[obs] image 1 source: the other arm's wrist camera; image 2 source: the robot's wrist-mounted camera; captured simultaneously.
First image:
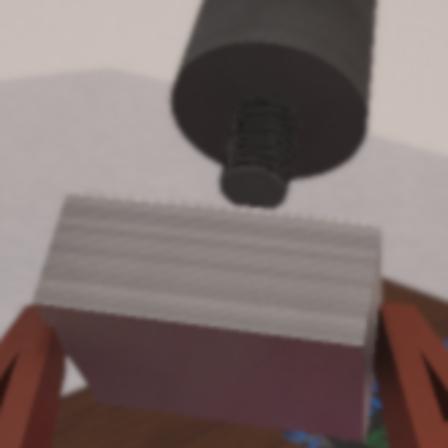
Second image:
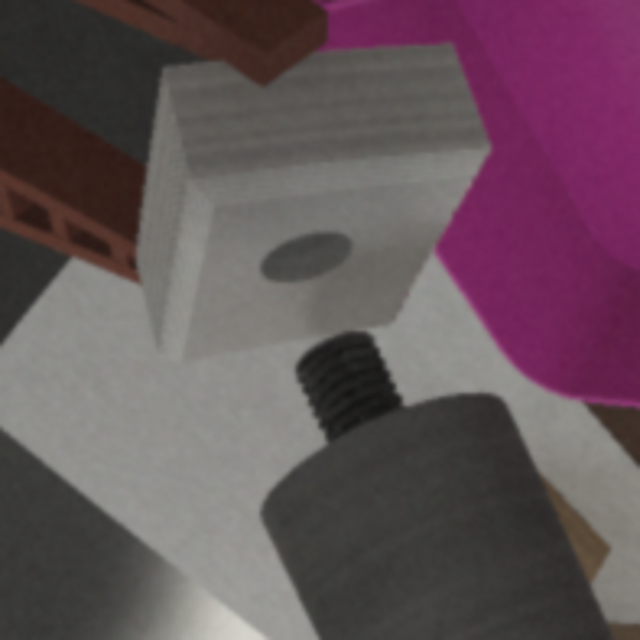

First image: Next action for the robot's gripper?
Tilt the grasped handle's back end 7° toward the viewer, pivoting on its tip. Move the grasped handle 4.0 mm to the left. Then push it straight in.
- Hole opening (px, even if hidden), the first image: (208, 250)
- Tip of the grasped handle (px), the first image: (252, 191)
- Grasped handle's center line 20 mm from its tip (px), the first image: (273, 92)
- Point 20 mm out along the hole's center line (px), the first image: (237, 132)
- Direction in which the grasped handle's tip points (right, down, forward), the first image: [-0.18, 0.84, -0.51]
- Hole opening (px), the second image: (306, 257)
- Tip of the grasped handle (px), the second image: (333, 353)
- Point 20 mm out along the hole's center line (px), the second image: (353, 412)
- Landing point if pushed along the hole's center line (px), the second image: (309, 273)
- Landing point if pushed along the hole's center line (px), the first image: (237, 257)
